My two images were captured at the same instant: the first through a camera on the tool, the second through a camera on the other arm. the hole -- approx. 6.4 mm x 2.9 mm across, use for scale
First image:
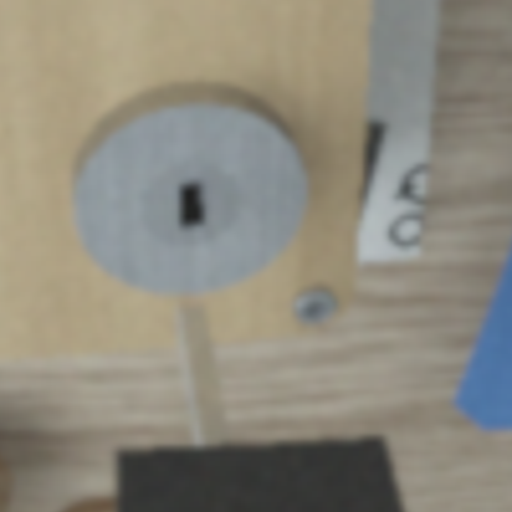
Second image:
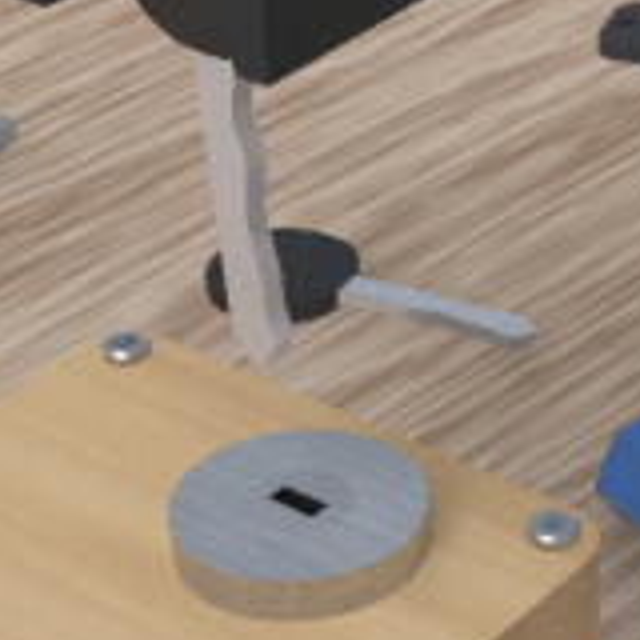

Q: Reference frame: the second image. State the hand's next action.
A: Tilt the held piece's rear end 2.4 degrees right and 2.2 degrees towards the camera, pivoting on its tip. Move the held piece 1.8 mm right and 1.7 mm away from the camera. Then guide it straight in.
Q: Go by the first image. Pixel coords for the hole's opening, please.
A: (191, 204)
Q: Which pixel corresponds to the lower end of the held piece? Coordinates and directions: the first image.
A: (188, 311)
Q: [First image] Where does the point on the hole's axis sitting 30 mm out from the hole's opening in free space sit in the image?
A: (224, 380)
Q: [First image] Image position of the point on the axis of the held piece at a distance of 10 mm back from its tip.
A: (198, 370)
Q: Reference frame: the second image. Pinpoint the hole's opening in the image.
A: (298, 501)
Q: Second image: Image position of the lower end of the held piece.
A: (267, 358)
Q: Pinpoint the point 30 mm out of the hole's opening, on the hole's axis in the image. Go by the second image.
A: (276, 253)
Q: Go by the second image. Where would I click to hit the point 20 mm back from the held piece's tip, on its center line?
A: (242, 179)
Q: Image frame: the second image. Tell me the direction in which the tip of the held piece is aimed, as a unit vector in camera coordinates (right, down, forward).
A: [0.08, 0.84, 0.53]
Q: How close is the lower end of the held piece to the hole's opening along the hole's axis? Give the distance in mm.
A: 19.0 mm
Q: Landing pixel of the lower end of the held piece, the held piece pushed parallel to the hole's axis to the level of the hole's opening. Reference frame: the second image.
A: (281, 512)
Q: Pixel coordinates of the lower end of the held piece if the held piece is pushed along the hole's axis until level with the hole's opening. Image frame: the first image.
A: (170, 205)
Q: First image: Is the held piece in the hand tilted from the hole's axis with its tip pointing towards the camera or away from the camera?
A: away
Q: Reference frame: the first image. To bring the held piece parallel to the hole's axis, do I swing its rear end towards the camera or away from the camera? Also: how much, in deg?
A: away, 3.2 degrees
